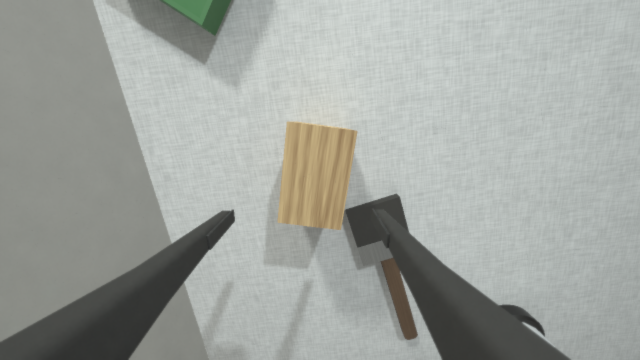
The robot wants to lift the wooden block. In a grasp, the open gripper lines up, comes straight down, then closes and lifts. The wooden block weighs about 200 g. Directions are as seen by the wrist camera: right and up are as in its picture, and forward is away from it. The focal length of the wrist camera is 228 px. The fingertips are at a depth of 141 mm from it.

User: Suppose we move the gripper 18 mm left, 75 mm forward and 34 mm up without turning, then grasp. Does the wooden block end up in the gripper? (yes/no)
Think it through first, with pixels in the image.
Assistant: Open fingertips: (245, 166) and (334, 166)
Their height above the table: 40 mm
Way in: a finger hits the wooden block at (338, 171).
Answer: no

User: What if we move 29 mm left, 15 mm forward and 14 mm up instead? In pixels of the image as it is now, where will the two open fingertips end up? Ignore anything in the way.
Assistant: (200, 191) and (324, 190)

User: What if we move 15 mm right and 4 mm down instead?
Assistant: (258, 222) and (394, 221)

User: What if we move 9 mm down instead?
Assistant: (234, 230) and (371, 229)

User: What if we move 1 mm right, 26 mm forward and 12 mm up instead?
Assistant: (249, 192) and (364, 192)

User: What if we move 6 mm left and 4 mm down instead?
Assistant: (225, 221) and (361, 220)

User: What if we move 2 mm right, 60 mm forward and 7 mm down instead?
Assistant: (262, 213) and (358, 212)

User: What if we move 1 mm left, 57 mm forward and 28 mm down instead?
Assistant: (258, 237) and (355, 236)

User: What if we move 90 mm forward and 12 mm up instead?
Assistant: (267, 190) and (351, 189)
